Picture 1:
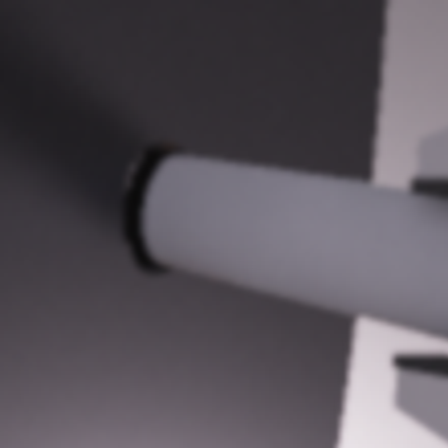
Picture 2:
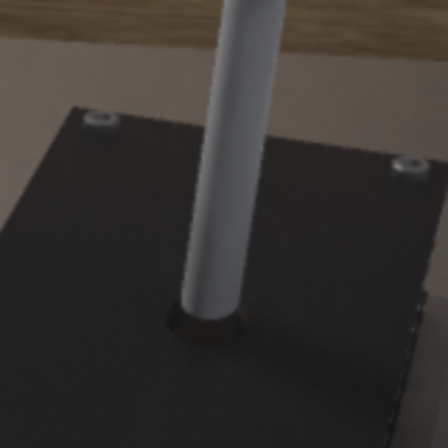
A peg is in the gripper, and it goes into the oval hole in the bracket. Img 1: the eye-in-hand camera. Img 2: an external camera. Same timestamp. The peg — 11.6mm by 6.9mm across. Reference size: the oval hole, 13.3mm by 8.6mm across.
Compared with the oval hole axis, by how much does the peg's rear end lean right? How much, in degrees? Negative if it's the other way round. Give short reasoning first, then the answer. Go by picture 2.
Leading end at [210, 300]
30 mm back along its center line: [244, 69]
If it were straight, that would be at [241, 76]
The difference has a component of 2.9 px right
At about 8.65 px/mm, that's 2.9 / 8.65 = 0.3 mm
Its rear end leans asin(0.3 / 30) = 1° that way, so its leading end points left
Answer: 1
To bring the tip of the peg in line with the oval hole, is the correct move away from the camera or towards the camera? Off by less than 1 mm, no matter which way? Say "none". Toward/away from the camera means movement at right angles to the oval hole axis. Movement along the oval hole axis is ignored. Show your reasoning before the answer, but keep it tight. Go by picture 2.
Picture 2: leading end at [210, 300], oval hole at [206, 318]
Picture 1: leading end at [172, 210], oval hole at [160, 208]
Let g be the gap along the axis, d the offset away from picture 2's camera, and s the offset to the right in picture 2
s ≈ 0.1 mm
In picture 2 it looks 2.3 mm out along the axis: 0.88 g + 0.48 d = 2.3
In picture 1 it looks 0.1 mm across the axis (down is positive): 1.0 d + 0.04 s = 0.1
Solving: g = 2.6 mm, d = 0.1 mm
Answer: none
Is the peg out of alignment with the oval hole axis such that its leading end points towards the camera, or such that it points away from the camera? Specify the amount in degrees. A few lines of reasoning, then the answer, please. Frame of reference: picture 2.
Leading end at [210, 300]
30 mm back along its center line: [244, 69]
If it were straight, that would be at [241, 76]
The difference has a component of 8.3 px away from the camera
At about 3.39 px/mm, that's 8.3 / 3.39 = 2.4 mm
Its rear end leans asin(2.4 / 30) = 5° that way, so its leading end points towards the camera
Answer: towards, 5°
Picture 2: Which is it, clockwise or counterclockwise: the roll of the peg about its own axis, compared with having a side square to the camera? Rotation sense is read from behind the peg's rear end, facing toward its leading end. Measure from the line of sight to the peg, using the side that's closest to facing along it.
clockwise
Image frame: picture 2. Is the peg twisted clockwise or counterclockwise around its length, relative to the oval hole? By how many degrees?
counterclockwise, 1°
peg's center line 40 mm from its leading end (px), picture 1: [430, 264]
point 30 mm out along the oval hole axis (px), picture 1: [340, 217]
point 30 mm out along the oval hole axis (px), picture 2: [237, 96]
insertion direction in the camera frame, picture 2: [0.00, 0.82, 0.57]
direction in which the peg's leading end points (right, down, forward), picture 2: [-0.03, 0.86, 0.51]
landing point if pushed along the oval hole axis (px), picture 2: [207, 318]
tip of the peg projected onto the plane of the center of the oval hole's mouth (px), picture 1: [159, 209]
